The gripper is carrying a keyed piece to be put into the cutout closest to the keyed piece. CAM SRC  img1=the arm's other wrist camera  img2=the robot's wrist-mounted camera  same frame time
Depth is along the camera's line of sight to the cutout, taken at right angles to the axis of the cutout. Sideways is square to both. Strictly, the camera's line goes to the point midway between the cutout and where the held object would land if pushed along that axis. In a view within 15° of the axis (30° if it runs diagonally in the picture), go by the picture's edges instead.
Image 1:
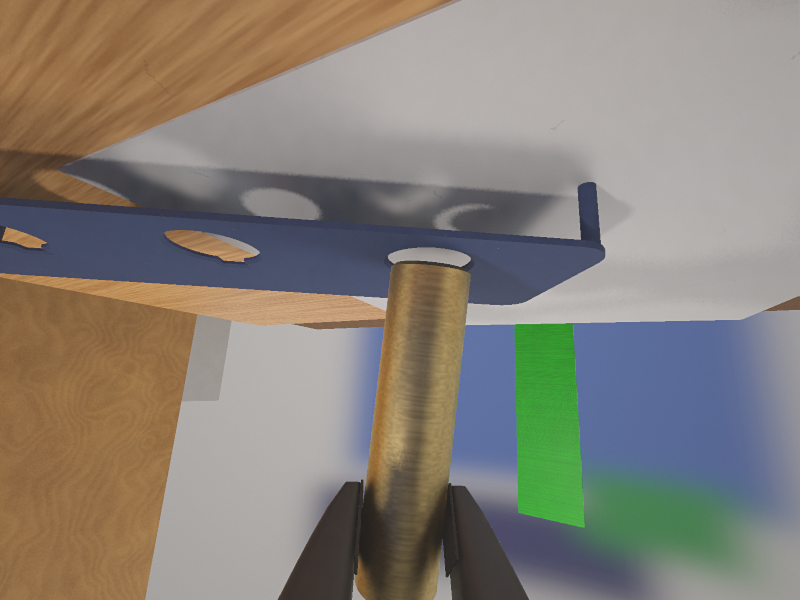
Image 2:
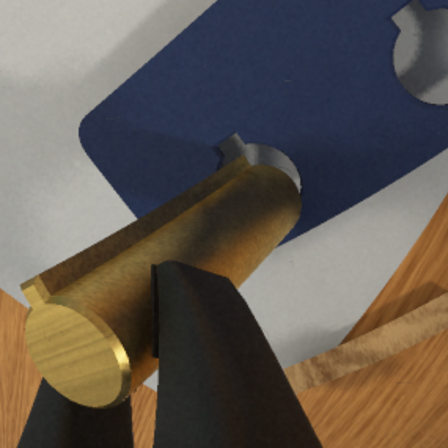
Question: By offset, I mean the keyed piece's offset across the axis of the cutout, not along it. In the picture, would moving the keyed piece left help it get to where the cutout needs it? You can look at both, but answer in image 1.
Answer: Yes
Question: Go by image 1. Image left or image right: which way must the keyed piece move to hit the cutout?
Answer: Image left
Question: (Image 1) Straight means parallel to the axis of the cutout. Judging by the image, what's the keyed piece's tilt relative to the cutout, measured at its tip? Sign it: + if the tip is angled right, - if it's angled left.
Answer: 4°
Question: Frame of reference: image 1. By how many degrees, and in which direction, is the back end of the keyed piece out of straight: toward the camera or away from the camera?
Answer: 10°, away from the camera
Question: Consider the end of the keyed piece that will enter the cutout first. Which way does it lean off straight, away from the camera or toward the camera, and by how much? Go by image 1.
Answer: Toward the camera, 10°
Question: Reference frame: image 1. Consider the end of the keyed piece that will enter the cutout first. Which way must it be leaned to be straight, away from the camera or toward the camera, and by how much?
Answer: Away from the camera, 10°
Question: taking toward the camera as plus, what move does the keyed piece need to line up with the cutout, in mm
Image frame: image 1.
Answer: -5 mm
